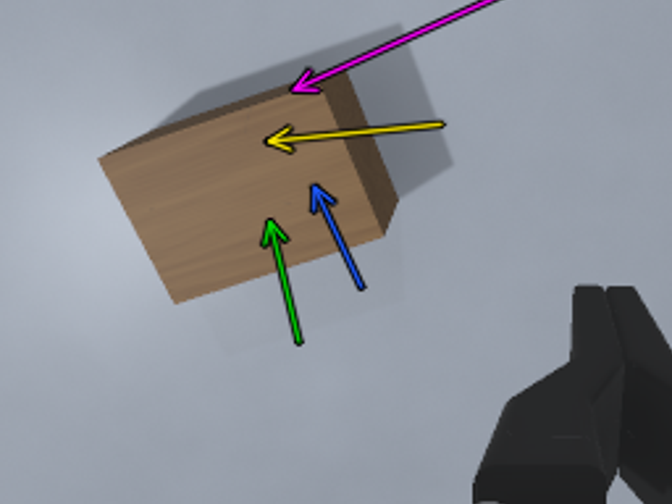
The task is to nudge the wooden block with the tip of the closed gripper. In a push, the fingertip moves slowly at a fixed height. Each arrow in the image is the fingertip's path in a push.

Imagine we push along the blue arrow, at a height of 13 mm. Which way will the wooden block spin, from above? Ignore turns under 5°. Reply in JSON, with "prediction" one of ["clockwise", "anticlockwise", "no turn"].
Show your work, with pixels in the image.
The push goes from [361, 287] to [314, 187].
In the image, it goes mostly up.
The center of mass is at [261, 181].
The push's line passes right of the center of mass.
Pushing up, right of the center of mass, turns it counterclockwise.
Answer: {"prediction": "anticlockwise"}
